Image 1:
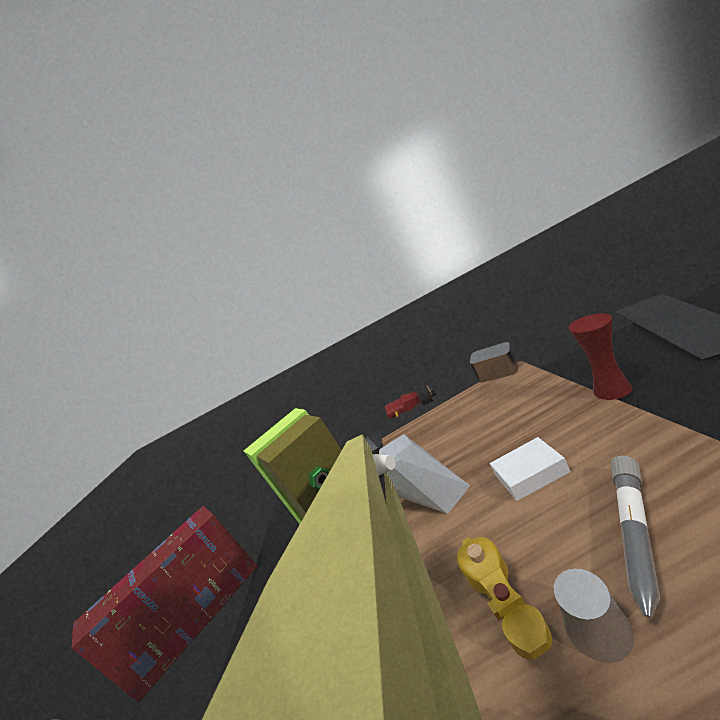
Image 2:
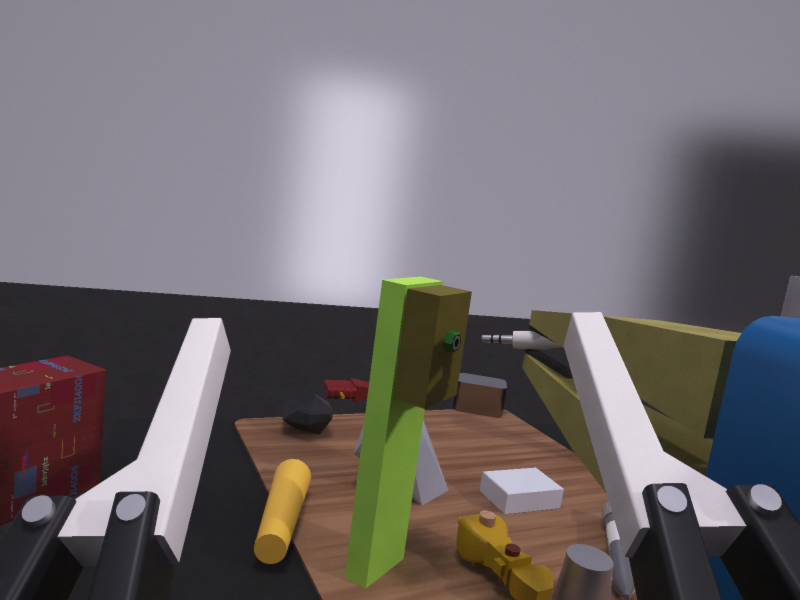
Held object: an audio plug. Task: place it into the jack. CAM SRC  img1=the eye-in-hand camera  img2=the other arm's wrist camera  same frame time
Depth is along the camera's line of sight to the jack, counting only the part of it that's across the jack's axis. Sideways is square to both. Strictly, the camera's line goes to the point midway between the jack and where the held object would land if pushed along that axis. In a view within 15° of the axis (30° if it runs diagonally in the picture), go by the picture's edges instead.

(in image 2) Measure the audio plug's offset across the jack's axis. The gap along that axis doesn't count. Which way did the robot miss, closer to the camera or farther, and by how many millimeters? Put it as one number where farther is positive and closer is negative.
+3 mm
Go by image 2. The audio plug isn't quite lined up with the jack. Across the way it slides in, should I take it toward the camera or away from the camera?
toward
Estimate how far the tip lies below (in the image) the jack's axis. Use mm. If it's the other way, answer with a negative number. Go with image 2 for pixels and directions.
-5
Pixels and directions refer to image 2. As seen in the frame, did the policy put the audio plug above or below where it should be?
Above
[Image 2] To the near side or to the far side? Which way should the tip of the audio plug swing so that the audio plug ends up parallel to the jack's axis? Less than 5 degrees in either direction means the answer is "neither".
far side
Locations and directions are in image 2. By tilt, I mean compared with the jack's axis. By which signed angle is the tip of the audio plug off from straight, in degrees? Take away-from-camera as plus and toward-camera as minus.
-13°
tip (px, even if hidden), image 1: (335, 471)
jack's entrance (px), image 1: (322, 479)
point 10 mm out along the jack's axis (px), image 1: (333, 484)
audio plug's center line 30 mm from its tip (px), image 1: (382, 463)
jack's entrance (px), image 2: (456, 342)
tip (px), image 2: (481, 338)
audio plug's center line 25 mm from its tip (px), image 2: (539, 340)
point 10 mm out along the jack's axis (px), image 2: (476, 348)
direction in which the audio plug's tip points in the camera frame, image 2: [-0.95, -0.01, 0.31]
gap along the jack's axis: 10 mm
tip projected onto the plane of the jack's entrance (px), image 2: (461, 333)
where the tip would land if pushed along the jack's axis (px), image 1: (323, 466)
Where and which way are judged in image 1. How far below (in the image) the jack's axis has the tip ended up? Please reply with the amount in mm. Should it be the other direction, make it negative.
-5
